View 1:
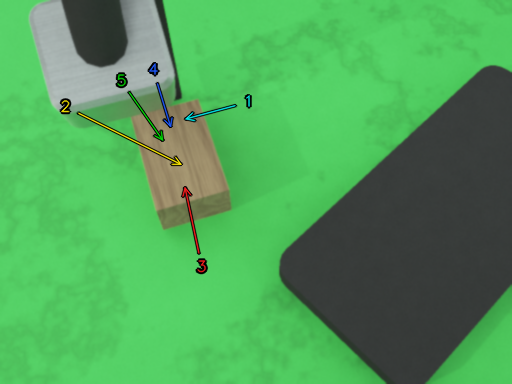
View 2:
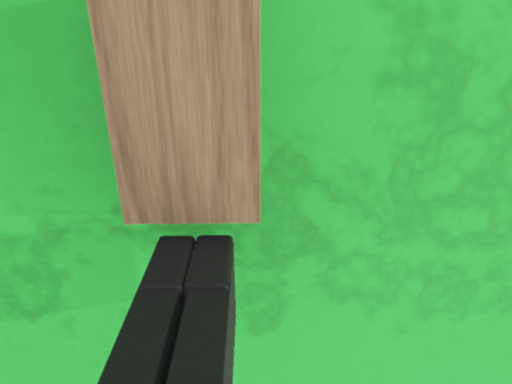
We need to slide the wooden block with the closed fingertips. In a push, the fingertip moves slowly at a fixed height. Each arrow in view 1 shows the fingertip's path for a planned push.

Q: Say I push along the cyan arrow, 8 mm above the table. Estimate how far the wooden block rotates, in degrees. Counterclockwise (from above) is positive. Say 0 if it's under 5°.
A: 24
